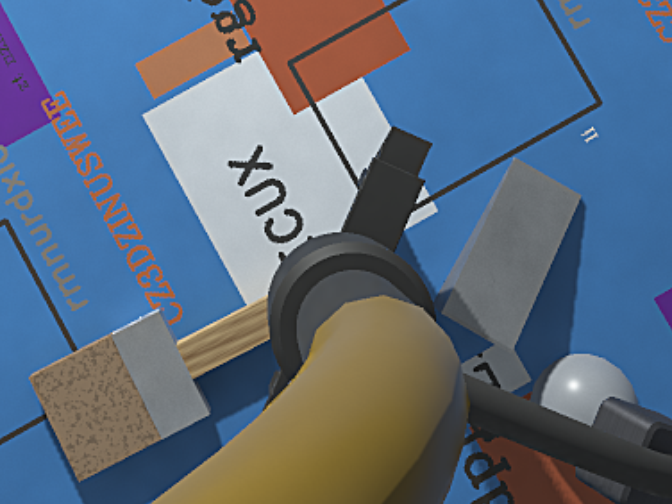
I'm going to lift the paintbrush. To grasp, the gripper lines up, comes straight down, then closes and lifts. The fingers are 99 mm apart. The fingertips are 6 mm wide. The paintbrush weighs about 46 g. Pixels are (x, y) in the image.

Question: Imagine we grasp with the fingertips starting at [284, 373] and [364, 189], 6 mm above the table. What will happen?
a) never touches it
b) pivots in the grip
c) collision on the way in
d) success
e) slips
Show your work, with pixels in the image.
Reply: Way in: clear.
The fingers overlap it by 6 mm from their tips.
They meet a corner or a slope.
That's too steep for friction to hold.
Answer: e
